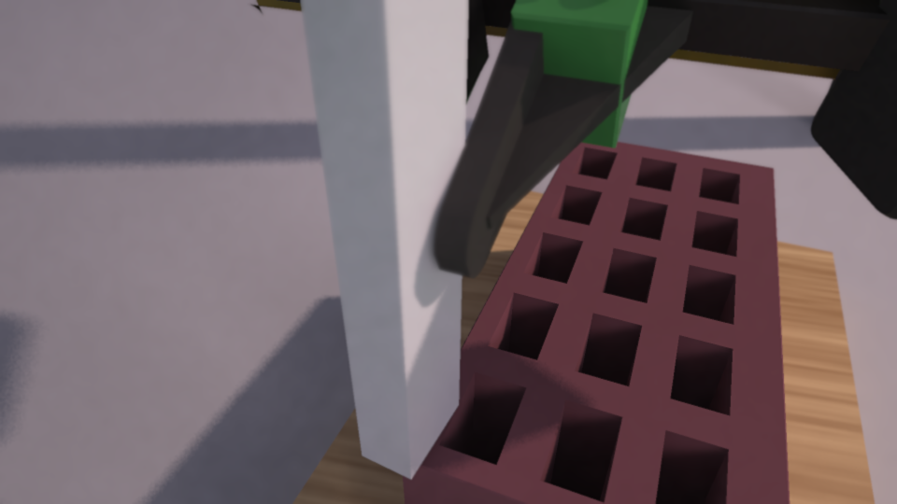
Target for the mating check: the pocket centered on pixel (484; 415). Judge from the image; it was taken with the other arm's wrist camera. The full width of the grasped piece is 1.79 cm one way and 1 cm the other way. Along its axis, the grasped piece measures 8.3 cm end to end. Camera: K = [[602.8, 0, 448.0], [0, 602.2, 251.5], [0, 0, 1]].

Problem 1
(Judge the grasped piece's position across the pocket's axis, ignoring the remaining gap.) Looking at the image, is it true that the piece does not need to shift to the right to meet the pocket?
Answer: No
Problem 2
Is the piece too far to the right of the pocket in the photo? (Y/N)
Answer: N
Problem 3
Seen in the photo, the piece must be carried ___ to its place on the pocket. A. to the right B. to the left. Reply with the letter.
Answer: A
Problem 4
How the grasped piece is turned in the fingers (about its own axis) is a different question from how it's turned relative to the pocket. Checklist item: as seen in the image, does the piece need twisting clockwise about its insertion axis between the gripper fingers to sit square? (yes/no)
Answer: No
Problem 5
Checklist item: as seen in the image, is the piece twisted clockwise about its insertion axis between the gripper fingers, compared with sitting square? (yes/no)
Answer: Yes
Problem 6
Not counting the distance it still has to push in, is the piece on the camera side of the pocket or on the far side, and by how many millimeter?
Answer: On the camera side, 5.2 mm.
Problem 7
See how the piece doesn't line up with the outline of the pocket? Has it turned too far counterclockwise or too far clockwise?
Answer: clockwise
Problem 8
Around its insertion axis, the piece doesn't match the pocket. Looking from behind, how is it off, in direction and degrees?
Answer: Clockwise by 5°
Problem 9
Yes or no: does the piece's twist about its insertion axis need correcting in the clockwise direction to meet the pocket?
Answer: No
